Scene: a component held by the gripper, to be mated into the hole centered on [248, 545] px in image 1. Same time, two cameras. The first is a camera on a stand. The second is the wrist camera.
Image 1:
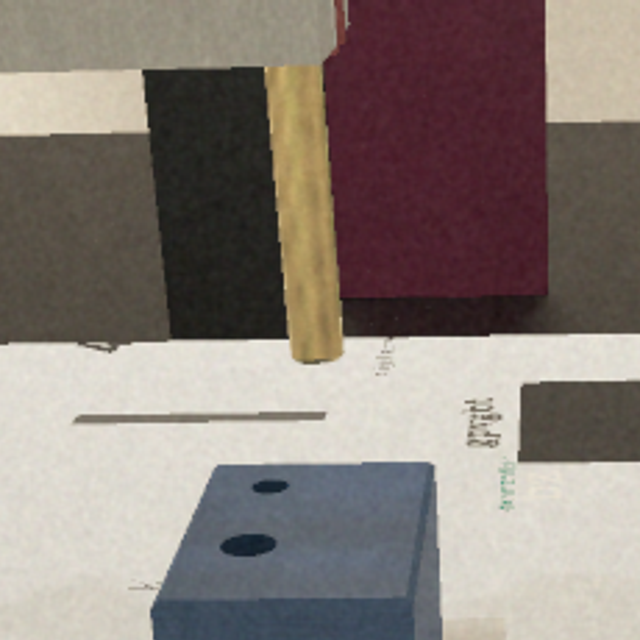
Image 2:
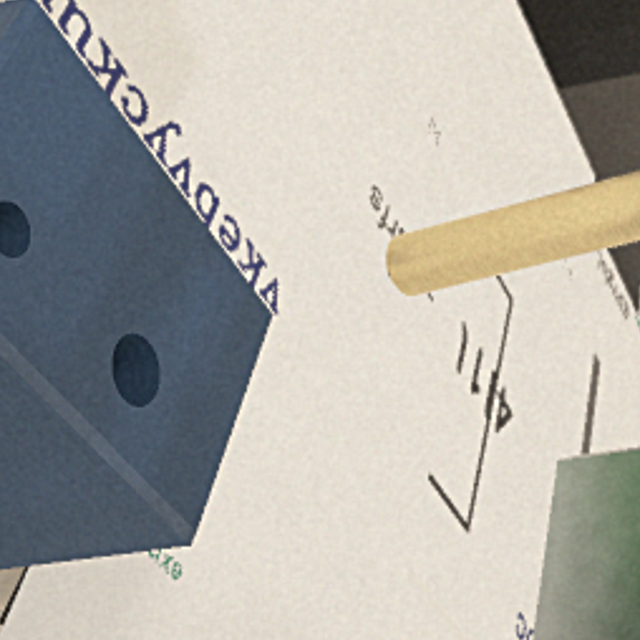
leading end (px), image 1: (318, 360)
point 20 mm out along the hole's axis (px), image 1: (237, 424)
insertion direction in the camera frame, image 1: [0.03, 0.89, 0.46]
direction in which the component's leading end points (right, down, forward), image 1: [0.06, 0.94, 0.33]
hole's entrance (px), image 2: (136, 370)
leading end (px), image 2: (400, 267)
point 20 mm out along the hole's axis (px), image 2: (284, 347)
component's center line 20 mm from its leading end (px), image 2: (539, 231)
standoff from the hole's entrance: 30.9 mm
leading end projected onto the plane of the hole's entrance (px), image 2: (182, 302)
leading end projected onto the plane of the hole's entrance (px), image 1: (331, 551)
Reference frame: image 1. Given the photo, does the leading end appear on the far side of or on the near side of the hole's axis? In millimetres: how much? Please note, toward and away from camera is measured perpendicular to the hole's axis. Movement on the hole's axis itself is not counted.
4.9 mm to the near side
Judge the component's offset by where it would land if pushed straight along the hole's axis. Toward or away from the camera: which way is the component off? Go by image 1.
Toward the camera
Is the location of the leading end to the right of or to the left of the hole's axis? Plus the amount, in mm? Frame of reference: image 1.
12.8 mm right
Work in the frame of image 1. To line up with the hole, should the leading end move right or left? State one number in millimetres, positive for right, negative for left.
-12.8
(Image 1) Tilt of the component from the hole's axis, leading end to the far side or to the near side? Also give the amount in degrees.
8° to the near side
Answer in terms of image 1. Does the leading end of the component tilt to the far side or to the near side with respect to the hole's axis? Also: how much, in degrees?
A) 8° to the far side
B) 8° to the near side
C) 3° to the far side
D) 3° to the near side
B
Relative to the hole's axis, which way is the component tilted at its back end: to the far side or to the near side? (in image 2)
near side
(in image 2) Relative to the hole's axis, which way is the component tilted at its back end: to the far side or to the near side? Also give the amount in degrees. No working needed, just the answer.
7° to the near side
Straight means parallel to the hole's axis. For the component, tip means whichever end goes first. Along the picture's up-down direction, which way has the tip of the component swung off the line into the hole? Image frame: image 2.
Downward
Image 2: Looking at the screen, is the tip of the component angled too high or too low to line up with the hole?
Too low
